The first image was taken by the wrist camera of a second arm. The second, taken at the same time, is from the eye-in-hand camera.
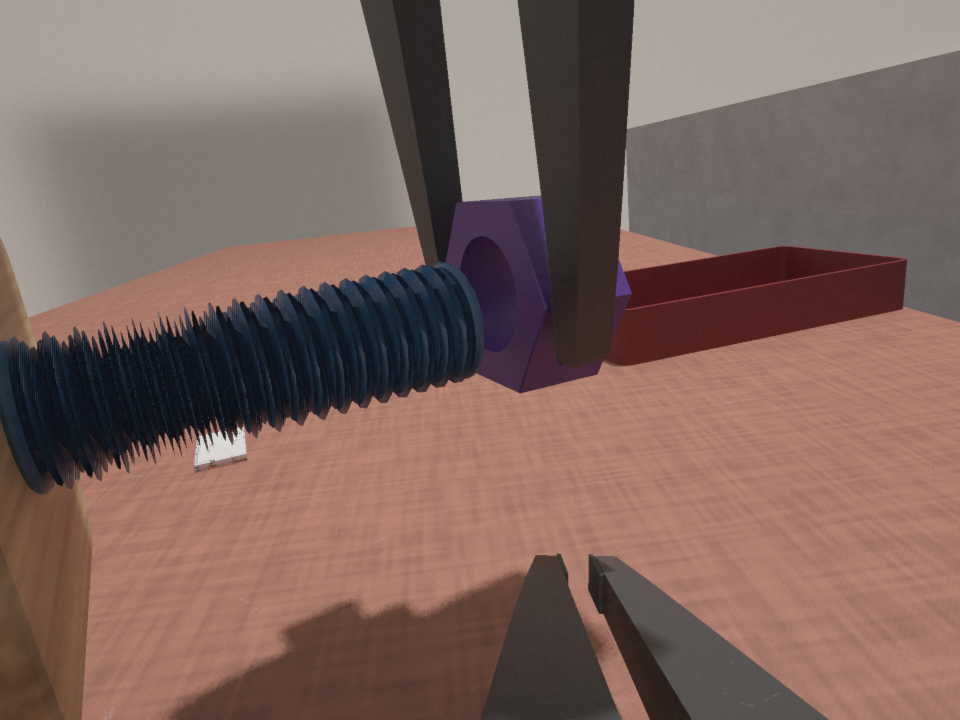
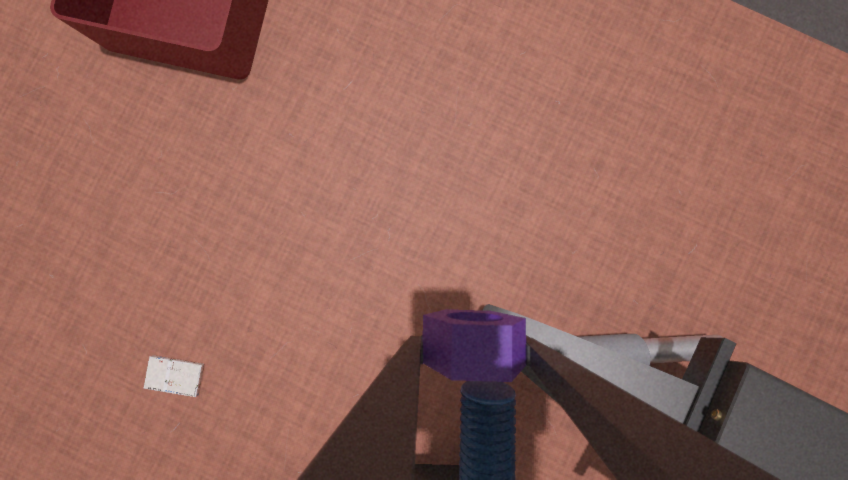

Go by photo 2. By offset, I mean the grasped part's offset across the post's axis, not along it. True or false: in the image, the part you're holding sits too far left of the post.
True
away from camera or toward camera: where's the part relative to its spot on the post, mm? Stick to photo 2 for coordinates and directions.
toward camera, 3.5 mm
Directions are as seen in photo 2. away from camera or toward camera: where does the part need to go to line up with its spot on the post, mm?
away from camera, 3.5 mm
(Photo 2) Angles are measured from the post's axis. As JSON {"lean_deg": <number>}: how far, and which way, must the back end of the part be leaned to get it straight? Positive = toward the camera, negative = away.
{"lean_deg": 2}
